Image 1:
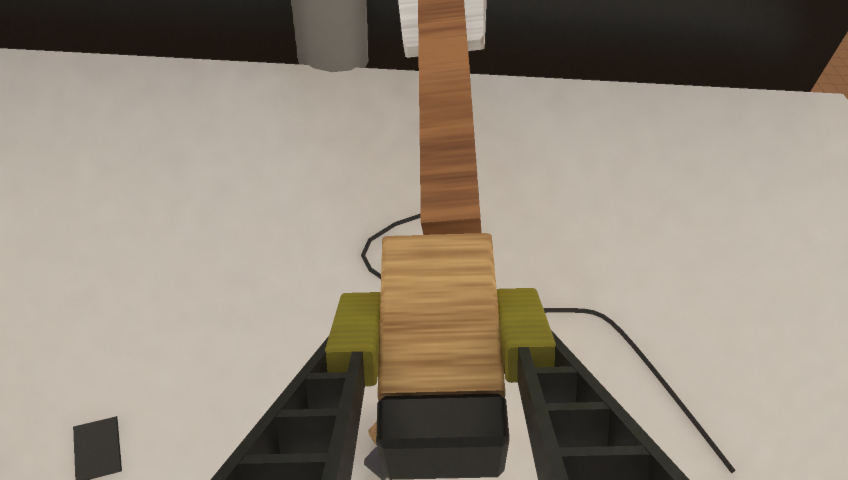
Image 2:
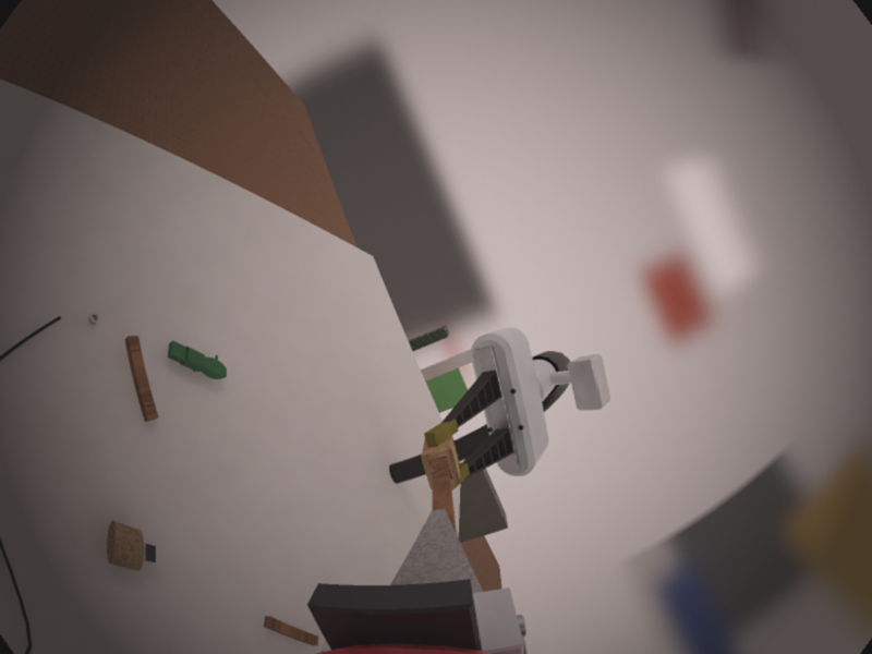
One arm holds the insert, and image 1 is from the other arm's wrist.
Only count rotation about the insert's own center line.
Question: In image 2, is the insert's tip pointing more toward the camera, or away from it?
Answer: Away
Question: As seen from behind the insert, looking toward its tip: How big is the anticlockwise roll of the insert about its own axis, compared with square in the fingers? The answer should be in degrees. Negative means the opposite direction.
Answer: 0
